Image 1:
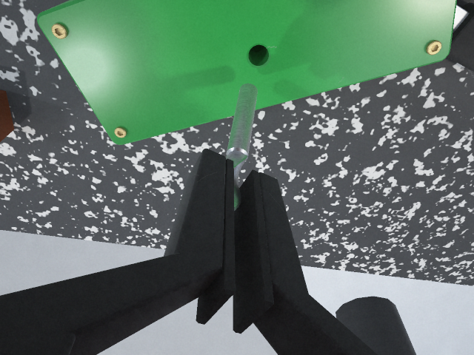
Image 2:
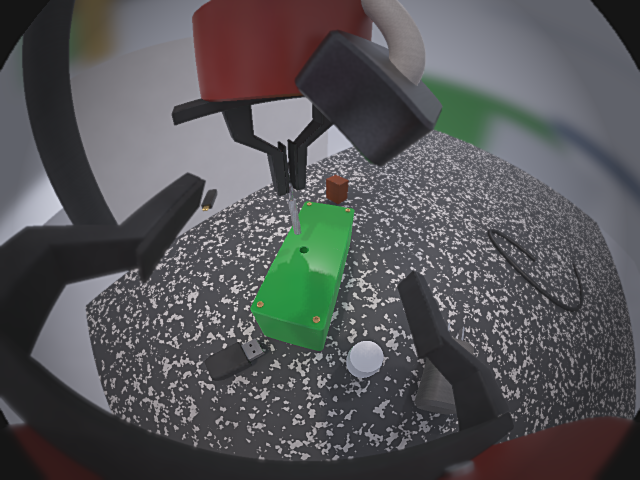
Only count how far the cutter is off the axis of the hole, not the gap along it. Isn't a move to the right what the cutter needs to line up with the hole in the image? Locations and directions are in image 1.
Yes

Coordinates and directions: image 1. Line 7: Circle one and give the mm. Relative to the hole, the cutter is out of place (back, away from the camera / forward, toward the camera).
Back, away from the camera, 5.8 mm

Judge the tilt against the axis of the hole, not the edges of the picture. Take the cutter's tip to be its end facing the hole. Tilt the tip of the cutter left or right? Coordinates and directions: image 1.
Left

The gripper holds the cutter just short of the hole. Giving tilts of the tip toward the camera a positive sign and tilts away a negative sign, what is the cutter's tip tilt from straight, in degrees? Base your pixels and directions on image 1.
+12.3°

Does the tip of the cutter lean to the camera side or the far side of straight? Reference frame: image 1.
It leans to the camera side, by 12.3°.
